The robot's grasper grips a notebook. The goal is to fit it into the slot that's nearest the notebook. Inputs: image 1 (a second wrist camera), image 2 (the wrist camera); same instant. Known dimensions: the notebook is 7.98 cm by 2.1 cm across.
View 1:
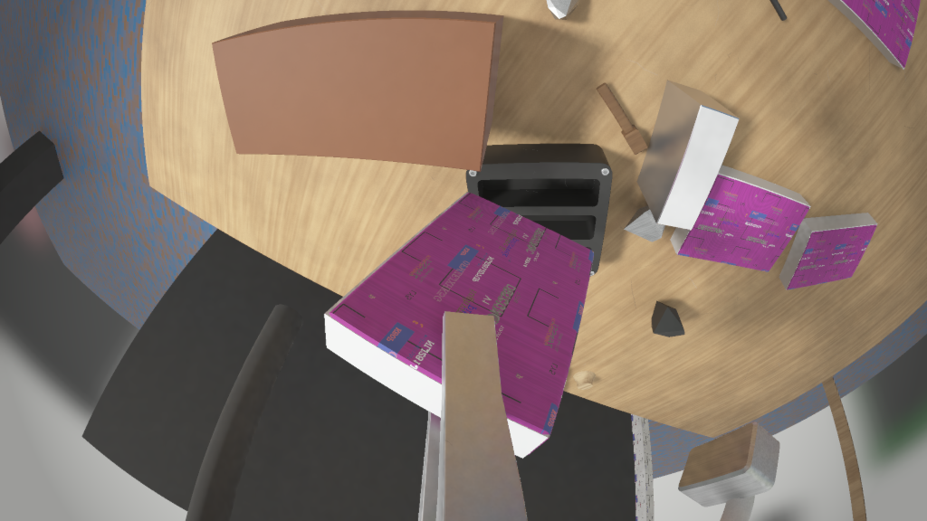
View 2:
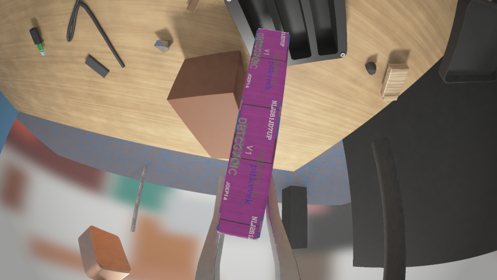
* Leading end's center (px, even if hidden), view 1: (524, 234)
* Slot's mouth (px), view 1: (539, 193)
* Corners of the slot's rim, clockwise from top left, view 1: (476, 180), (600, 179), (597, 206), (480, 207)
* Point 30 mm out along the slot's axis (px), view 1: (540, 220)
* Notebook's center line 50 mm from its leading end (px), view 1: (496, 282)
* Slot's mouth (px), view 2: (264, 32)
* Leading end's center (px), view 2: (269, 64)
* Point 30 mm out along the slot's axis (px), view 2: (264, 48)
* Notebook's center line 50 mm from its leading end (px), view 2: (259, 123)
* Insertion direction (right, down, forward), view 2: [0.06, -0.87, 0.48]
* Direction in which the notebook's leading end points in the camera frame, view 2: [0.18, -0.96, 0.19]
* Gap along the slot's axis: 41.5 mm
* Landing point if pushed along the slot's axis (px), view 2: (268, 39)
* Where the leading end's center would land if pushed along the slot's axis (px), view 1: (525, 195)
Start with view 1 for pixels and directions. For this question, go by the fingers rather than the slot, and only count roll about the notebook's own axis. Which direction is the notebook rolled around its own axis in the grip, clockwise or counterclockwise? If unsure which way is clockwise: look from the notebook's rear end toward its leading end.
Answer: Counterclockwise
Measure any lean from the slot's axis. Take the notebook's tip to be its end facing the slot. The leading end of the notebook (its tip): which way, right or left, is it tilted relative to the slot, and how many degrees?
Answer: Right, 14°
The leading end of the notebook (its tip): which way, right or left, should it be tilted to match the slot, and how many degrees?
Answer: Left, 14°
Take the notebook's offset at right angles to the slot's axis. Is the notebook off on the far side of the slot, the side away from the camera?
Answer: Yes
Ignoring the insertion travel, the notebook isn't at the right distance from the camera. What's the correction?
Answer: Bring it closer to the camera.
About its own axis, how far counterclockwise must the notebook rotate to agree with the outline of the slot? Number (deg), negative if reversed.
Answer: +21
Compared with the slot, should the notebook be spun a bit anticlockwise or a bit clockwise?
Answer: anticlockwise
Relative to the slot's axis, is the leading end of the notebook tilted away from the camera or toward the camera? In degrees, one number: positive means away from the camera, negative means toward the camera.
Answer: +13
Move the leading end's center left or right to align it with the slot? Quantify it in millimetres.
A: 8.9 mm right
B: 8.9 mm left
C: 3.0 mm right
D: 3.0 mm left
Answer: A
